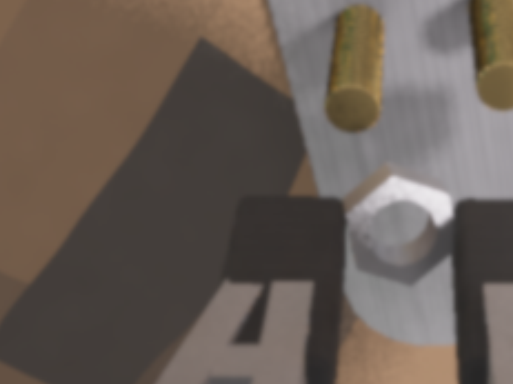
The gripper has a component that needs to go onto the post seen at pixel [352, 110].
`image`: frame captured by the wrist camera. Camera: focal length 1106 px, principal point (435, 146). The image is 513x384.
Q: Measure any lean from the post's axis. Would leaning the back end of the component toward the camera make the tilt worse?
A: Yes
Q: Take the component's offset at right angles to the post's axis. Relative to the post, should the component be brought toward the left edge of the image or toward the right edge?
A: It should be brought toward the left edge.
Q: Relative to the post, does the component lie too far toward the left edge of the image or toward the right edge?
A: It lies too far toward the right edge.
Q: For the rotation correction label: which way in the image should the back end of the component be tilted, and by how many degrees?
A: Left, 7°
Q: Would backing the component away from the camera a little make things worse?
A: Yes
